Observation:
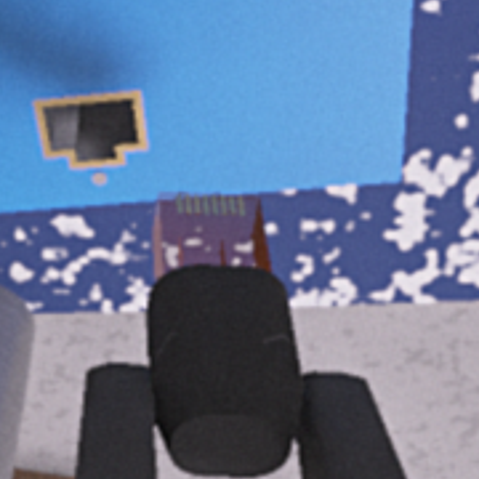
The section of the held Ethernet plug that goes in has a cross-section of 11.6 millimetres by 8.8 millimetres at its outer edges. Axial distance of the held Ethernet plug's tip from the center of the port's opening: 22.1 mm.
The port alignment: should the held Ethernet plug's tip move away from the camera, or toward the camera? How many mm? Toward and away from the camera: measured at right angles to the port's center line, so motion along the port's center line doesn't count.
Away, 3.0 mm

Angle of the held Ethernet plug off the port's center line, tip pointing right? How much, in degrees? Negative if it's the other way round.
-4

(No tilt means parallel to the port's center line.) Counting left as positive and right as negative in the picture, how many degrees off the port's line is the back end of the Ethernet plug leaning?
-4°

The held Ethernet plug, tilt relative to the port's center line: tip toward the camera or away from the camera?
Toward

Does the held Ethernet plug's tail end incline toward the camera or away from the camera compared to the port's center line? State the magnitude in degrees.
Away, 2 deg

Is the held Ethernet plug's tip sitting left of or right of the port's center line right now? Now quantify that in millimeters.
Right, 14.7 mm

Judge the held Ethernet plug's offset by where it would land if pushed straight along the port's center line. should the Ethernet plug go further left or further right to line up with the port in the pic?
further left

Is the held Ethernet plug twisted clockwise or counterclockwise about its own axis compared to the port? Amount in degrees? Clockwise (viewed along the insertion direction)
Clockwise, 11 deg
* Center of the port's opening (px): (91, 125)
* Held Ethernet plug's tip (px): (204, 213)
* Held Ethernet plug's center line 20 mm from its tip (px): (218, 338)
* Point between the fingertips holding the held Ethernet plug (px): (221, 386)
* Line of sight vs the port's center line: 34 deg
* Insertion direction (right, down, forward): [0.11, -0.68, 0.72]
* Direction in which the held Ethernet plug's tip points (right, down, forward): [0.04, -0.71, 0.70]
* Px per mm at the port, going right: 7.4
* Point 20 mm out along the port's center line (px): (80, 217)
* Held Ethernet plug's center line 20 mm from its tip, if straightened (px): (207, 333)
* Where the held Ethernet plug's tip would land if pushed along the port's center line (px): (202, 109)
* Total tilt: 4 deg
